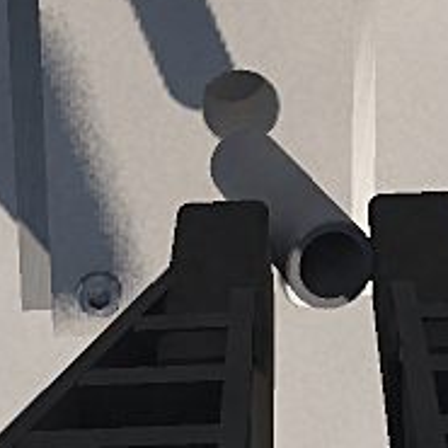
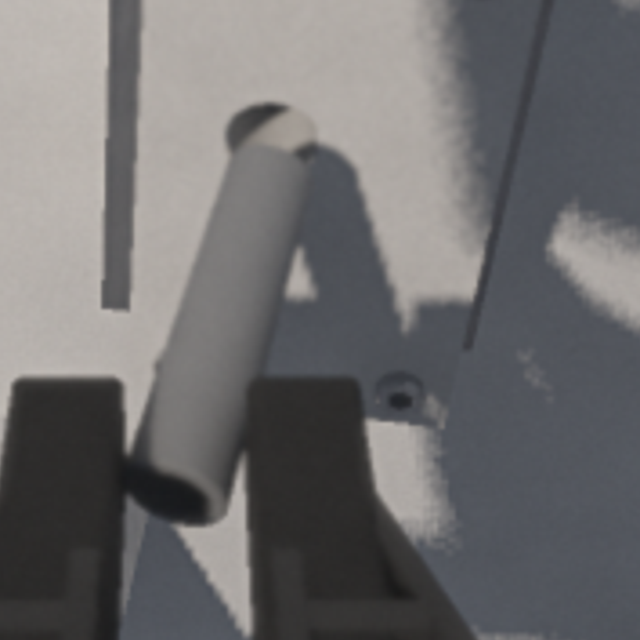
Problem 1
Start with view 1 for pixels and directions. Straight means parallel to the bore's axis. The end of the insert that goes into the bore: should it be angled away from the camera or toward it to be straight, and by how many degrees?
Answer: Toward the camera, 5°
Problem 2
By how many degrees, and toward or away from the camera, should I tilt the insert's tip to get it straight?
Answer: 5 degrees, toward the camera.
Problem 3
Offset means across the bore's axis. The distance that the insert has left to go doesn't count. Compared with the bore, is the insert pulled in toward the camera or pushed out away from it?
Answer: Pushed out
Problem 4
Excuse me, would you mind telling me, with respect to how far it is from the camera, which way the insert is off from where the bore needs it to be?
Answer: Too far from the camera
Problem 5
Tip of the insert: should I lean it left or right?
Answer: Right.
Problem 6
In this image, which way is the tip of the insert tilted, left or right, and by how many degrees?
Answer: Left, 11 degrees
